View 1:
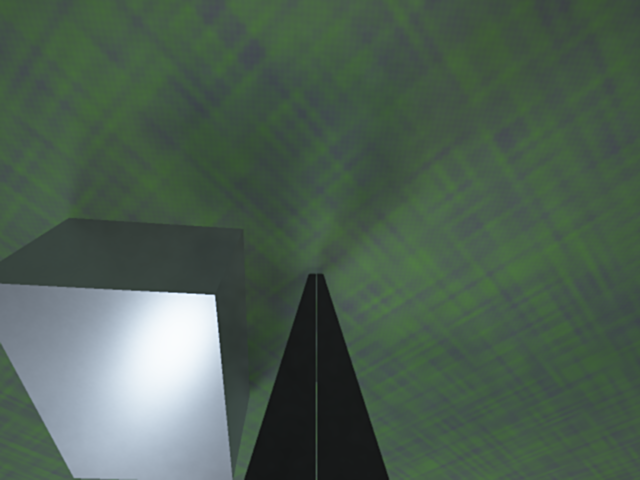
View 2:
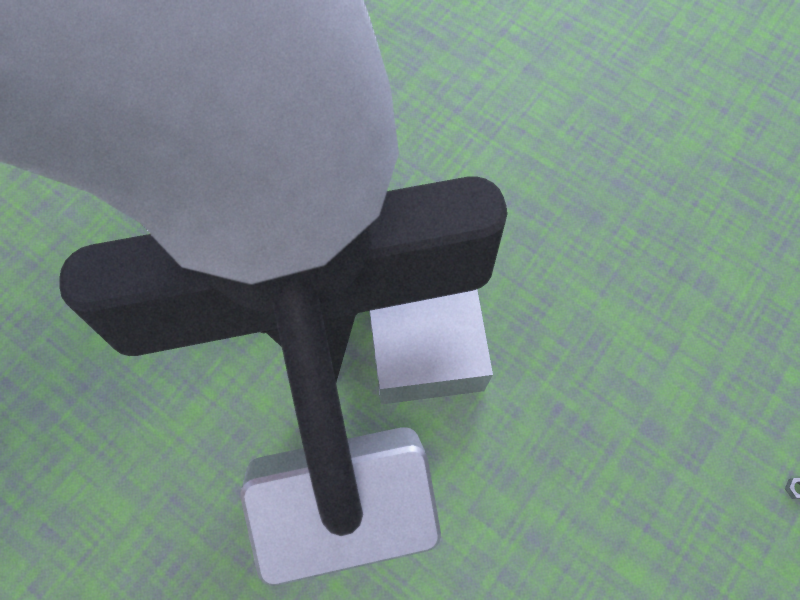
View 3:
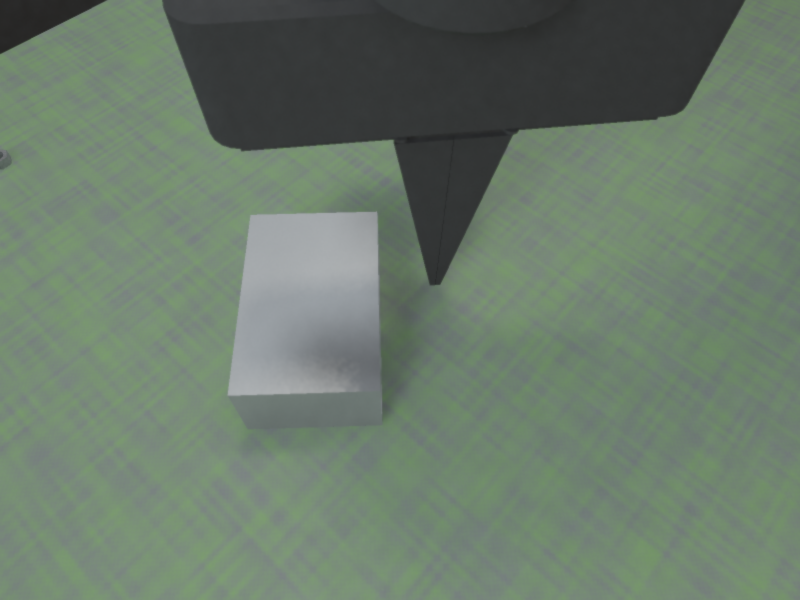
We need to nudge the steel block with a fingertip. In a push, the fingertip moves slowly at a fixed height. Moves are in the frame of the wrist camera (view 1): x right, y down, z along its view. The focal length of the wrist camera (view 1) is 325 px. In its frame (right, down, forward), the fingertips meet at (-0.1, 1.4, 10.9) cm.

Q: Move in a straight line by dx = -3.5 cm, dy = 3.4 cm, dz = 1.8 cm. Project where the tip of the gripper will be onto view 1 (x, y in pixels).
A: (226, 363)

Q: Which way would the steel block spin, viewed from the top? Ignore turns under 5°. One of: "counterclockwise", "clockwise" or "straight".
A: clockwise
